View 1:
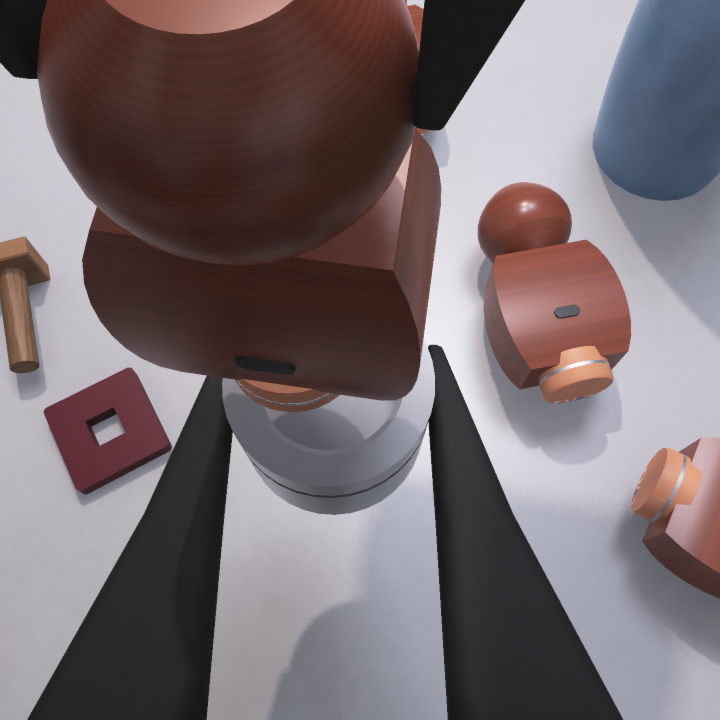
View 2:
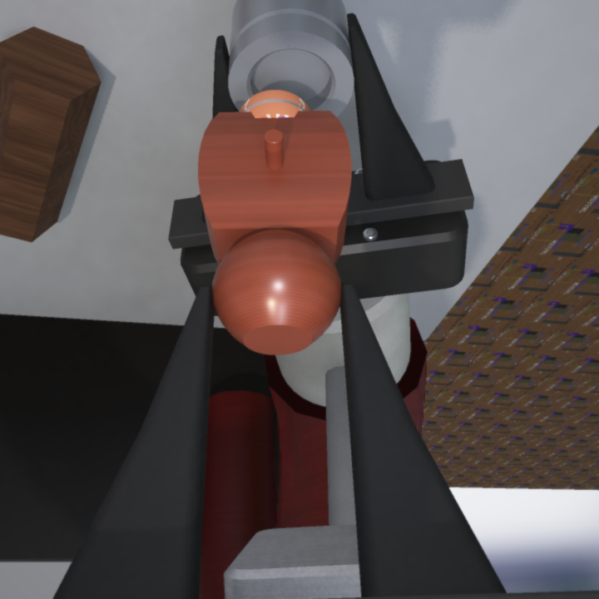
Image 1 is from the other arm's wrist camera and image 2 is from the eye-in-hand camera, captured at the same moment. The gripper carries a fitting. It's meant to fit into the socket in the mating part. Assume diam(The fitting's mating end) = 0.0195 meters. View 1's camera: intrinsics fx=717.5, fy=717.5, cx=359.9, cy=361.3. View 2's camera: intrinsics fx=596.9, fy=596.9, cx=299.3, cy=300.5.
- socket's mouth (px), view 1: (328, 380)
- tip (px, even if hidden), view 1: (295, 350)
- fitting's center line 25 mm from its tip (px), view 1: (276, 265)
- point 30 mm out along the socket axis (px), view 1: (318, 296)
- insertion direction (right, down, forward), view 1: [0.00, 0.37, 0.93]
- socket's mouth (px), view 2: (291, 86)
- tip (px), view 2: (275, 118)
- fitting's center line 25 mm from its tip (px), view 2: (276, 191)
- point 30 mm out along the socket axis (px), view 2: (293, 170)
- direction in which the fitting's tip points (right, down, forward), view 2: [-0.03, -0.87, 0.50]
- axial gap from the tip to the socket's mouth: 11.6 mm
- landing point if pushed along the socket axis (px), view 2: (275, 87)
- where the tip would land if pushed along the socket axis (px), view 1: (301, 377)
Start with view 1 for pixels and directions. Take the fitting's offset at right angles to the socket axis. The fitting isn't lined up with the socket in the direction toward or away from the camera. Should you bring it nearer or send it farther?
Nearer
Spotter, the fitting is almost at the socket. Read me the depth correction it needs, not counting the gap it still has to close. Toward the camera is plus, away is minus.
+1.3 mm
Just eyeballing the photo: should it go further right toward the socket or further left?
It should go further right.
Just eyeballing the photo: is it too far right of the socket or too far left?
It's too far left.
